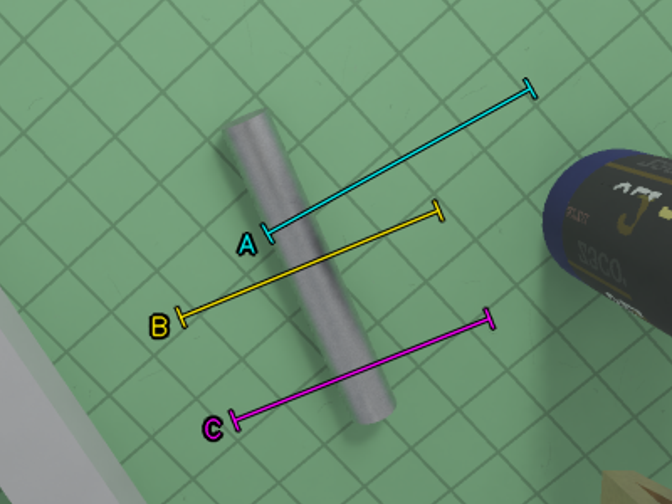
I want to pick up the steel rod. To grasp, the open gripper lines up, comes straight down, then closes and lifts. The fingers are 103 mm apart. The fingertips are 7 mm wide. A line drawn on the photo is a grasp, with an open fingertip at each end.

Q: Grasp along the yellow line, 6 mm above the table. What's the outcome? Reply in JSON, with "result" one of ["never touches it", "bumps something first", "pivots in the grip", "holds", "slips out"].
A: {"result": "holds"}
